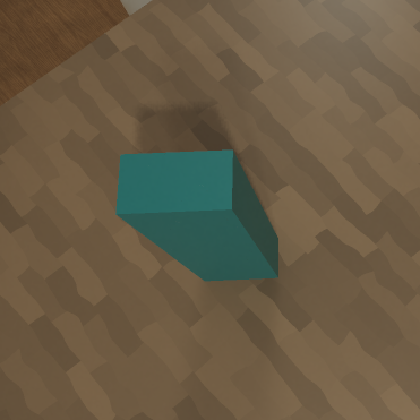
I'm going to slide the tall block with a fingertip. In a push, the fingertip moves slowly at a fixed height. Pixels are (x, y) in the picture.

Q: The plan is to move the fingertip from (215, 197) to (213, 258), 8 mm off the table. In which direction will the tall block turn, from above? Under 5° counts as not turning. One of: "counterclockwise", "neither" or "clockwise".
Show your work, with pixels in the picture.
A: In the picture, it goes mostly down.
The center of mass is at (215, 229). Projected to the push's height, it's at (239, 256).
The push's line passes left of the center of mass.
Pushing down, left of the center of mass, turns it counterclockwise.
Answer: counterclockwise
